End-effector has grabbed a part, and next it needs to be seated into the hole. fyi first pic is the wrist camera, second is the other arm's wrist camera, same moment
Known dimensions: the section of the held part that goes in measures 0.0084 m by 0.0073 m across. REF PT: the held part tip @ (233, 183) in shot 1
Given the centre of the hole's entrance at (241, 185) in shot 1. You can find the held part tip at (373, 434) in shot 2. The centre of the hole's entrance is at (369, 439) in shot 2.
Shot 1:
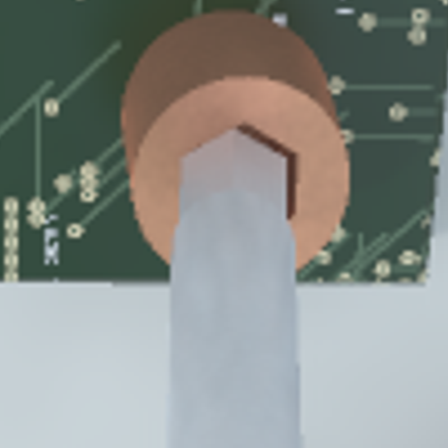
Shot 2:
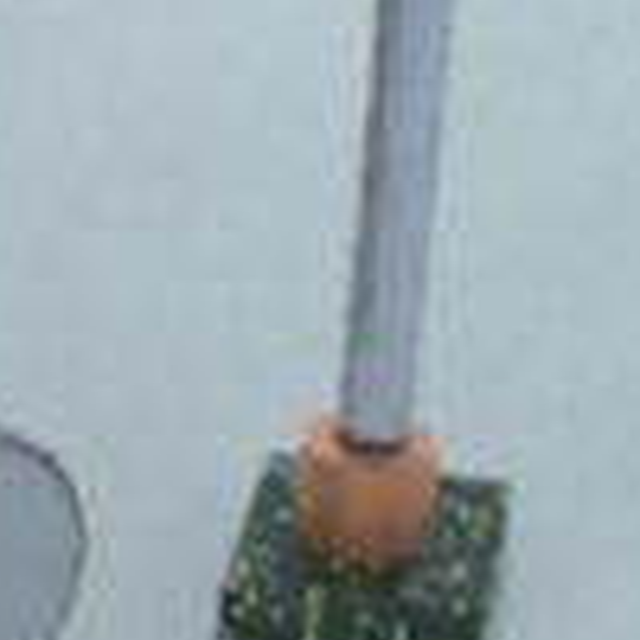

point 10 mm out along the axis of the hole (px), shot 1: (255, 251)
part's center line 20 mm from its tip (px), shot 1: (233, 320)
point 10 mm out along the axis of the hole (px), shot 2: (377, 355)
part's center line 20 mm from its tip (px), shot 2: (390, 258)
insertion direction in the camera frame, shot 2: [-0.07, 0.90, 0.43]
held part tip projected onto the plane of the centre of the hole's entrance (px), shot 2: (373, 437)
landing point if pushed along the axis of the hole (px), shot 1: (232, 180)
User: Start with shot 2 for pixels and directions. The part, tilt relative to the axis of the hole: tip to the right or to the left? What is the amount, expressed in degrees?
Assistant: left, 1 degree
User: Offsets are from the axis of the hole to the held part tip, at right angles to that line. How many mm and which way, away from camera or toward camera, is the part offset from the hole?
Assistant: 0.6 mm away from the camera.
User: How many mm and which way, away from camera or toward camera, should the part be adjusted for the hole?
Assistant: 0.6 mm toward the camera.
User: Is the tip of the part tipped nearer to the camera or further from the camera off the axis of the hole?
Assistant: nearer
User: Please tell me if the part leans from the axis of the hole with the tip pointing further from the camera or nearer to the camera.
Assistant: nearer
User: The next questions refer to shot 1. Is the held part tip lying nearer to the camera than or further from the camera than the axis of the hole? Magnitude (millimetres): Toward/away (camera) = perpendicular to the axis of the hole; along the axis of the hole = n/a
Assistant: nearer, 0.5 mm
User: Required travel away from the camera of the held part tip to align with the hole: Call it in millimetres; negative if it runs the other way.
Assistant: 0.5
